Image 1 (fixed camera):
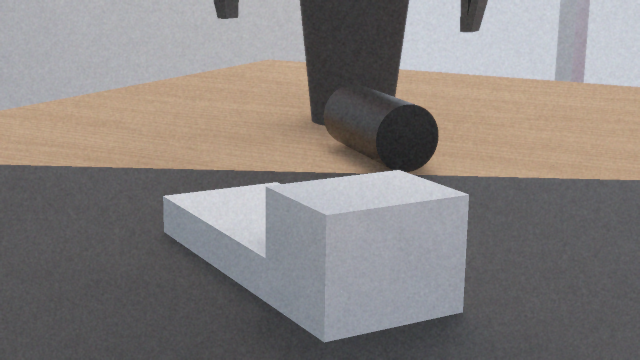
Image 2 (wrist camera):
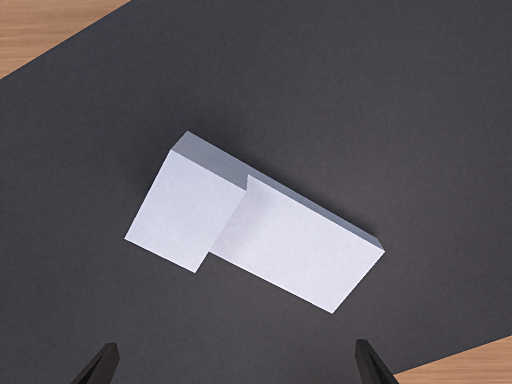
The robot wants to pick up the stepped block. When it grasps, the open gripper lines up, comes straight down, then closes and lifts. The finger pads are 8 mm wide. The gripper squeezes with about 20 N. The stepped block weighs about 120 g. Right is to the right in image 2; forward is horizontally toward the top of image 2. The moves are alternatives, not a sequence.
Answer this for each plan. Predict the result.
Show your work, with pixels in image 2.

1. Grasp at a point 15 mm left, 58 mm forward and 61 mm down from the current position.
Open fingertips: (115, 150) and (300, 146)
Their height above the table: 22 mm
Way in: clear.
The fingers overlap it by 15 mm from their tips.
They meet a corner or a slope.
That's too steep for friction to hold.
Answer: It slips out as the fingers close.

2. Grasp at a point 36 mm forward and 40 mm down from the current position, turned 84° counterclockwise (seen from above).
Open fingertips: (234, 293) and (247, 110)
Their height above the table: 44 mm
Way in: clear.
Between the pads: nothing. They close 7 mm short of it.
Answer: The fingers miss it, and close on air.
